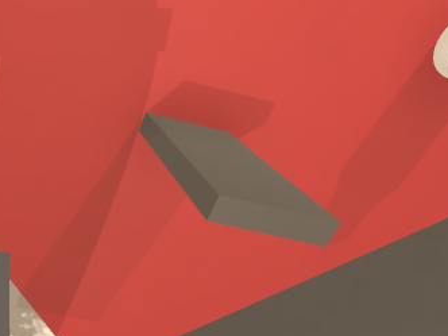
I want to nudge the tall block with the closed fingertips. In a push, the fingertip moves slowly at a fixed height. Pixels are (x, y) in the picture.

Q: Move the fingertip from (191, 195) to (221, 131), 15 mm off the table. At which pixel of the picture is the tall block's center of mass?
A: (219, 167)

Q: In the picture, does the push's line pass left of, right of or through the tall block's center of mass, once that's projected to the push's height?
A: Right of it

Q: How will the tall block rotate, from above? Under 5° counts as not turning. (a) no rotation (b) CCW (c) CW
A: b
